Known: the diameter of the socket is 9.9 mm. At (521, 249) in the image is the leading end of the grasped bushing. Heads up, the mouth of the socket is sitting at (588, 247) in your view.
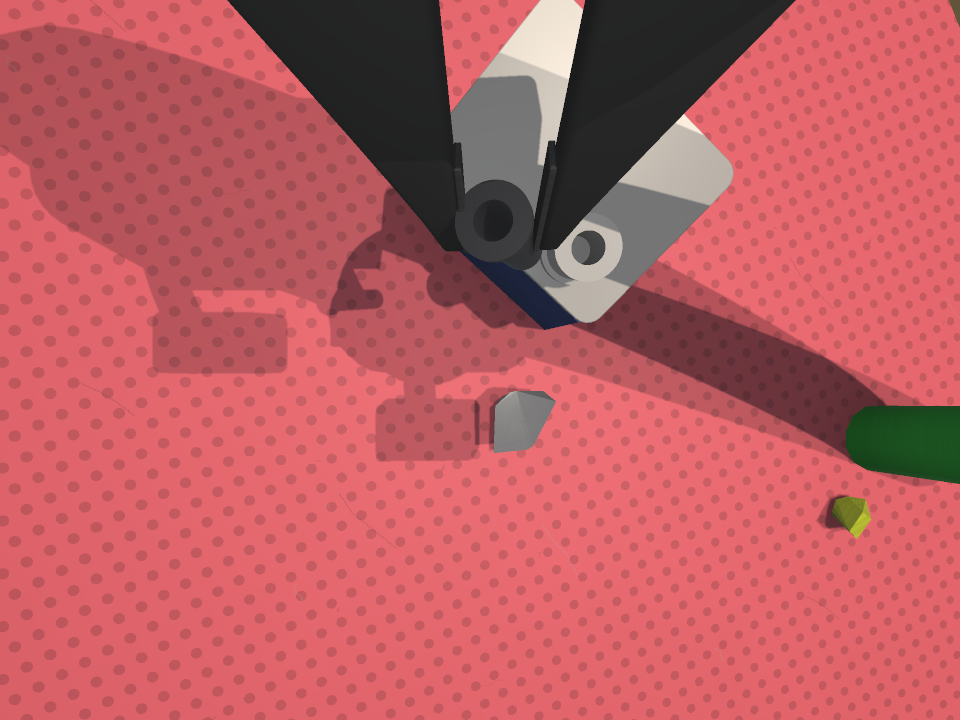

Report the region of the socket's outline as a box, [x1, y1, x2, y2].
[571, 230, 605, 265]
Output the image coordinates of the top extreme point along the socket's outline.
(589, 230)
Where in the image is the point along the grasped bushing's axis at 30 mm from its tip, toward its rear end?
(495, 223)
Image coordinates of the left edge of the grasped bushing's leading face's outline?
(502, 250)
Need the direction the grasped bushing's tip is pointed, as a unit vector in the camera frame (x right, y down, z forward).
[0.24, -0.10, 0.97]
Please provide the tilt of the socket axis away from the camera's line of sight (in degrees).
10°
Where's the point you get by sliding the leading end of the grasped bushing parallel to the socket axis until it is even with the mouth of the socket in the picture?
(518, 253)
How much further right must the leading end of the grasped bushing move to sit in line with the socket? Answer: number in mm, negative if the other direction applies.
+20.4
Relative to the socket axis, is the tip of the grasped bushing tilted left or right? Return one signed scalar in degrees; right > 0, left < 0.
+10
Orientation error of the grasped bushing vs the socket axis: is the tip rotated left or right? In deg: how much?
right, 10°
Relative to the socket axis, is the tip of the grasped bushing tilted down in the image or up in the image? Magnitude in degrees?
down, 6°
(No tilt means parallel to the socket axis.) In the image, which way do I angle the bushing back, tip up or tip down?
Tip up
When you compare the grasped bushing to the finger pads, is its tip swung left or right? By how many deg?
right, 13°
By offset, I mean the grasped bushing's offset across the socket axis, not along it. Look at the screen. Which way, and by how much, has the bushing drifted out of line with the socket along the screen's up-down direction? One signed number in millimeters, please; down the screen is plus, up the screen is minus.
+1.5 mm
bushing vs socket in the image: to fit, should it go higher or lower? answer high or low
high
